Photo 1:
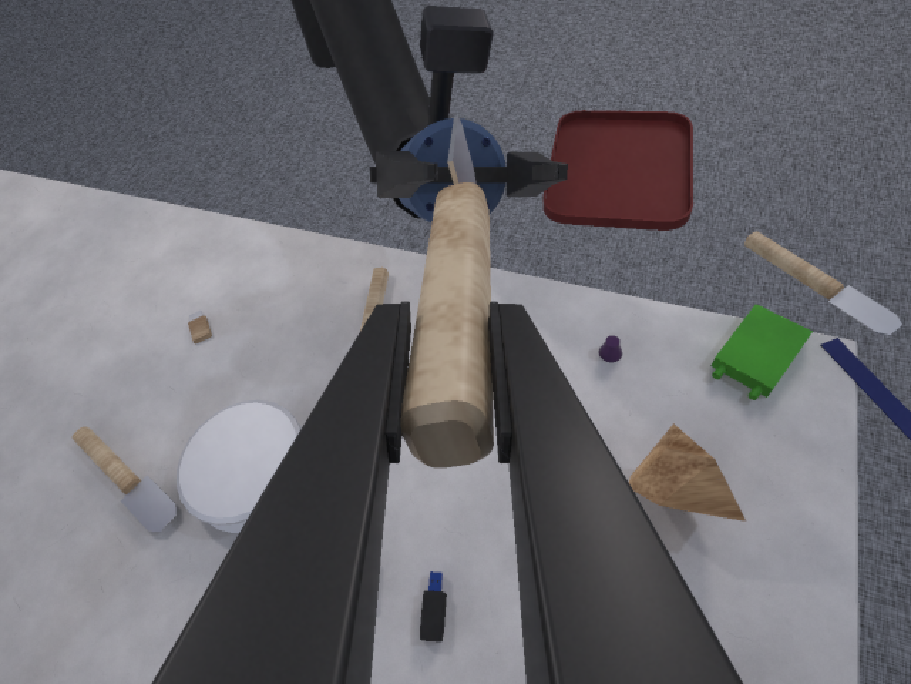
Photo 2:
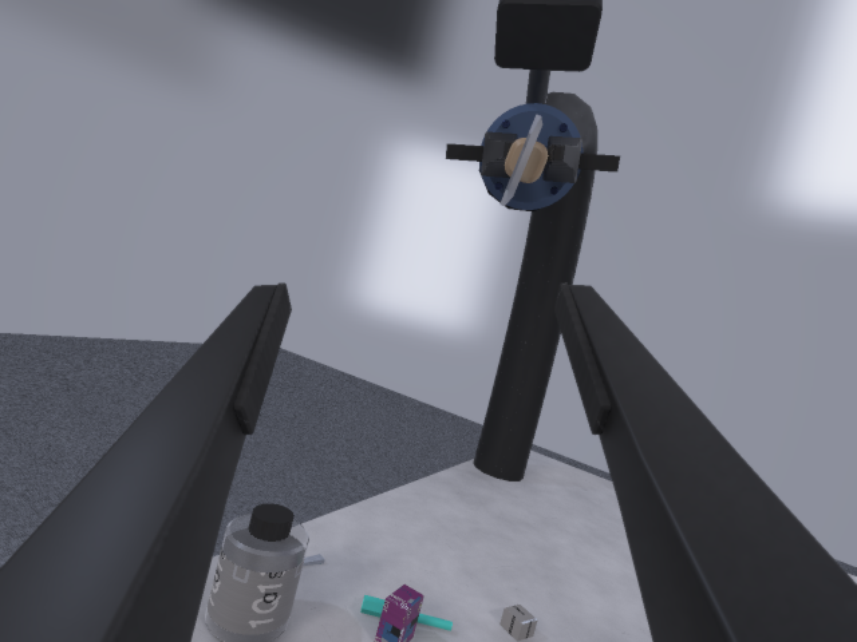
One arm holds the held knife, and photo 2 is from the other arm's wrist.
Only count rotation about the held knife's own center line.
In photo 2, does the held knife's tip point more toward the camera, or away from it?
Toward
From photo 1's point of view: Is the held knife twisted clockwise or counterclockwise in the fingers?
Counterclockwise
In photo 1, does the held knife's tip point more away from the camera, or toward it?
Away
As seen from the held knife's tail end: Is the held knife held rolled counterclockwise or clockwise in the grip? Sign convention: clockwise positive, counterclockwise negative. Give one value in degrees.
-16
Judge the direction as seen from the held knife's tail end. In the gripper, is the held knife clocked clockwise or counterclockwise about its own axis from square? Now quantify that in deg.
Counterclockwise, 16 deg
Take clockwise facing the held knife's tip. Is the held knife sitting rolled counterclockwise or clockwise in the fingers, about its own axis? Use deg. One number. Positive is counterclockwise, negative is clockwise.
-16
